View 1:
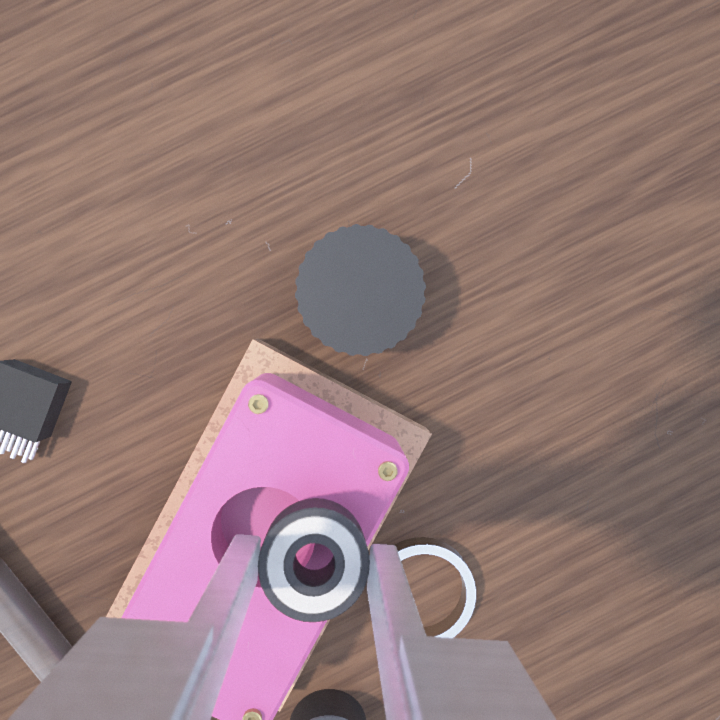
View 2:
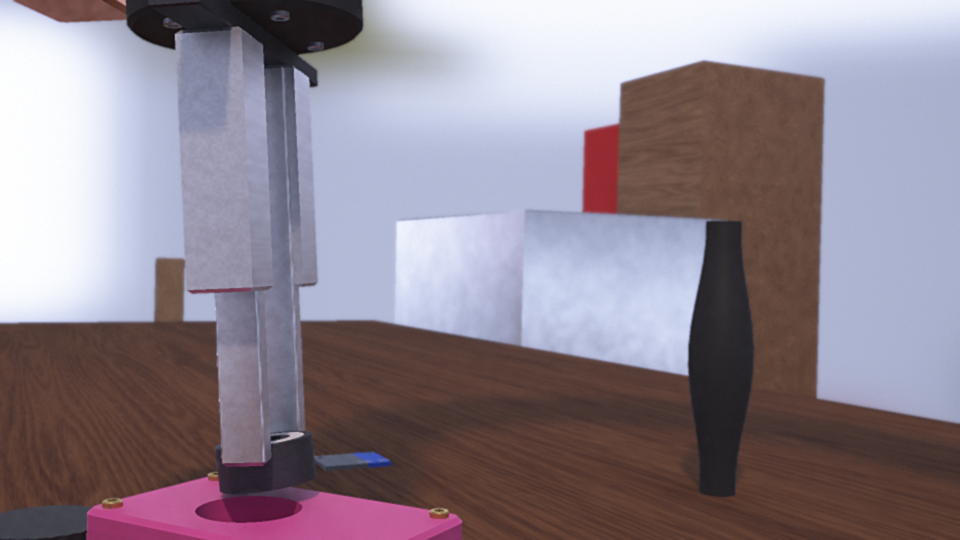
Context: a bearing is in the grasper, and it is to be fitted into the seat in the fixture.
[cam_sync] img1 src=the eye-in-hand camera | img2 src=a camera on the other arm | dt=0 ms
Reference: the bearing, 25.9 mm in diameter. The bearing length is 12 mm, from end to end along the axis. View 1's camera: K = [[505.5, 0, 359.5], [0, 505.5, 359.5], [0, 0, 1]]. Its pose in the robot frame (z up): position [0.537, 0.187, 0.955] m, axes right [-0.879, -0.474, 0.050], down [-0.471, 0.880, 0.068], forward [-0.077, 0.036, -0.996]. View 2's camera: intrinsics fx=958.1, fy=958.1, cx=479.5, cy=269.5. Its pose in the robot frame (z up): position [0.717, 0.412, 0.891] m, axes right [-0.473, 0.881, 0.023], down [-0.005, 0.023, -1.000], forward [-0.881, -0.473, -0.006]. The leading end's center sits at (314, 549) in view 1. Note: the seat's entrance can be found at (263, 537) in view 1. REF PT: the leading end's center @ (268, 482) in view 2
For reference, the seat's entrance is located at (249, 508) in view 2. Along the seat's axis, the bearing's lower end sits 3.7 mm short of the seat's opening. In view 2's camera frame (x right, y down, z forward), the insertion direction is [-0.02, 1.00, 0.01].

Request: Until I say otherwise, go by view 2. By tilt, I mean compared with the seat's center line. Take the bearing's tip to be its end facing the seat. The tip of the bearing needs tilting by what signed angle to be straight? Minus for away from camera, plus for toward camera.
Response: -3°

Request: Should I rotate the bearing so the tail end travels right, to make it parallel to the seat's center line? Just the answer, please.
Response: Yes

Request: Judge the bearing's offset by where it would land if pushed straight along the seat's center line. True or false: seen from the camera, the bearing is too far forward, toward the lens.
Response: False
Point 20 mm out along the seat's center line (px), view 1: (250, 575)
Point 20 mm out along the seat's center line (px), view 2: (251, 431)
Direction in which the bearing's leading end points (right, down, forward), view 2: [0.12, 0.99, -0.02]
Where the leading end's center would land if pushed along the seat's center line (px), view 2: (268, 496)
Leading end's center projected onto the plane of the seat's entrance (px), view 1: (315, 543)

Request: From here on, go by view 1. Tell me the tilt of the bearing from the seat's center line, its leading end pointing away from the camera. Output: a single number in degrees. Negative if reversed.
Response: 8
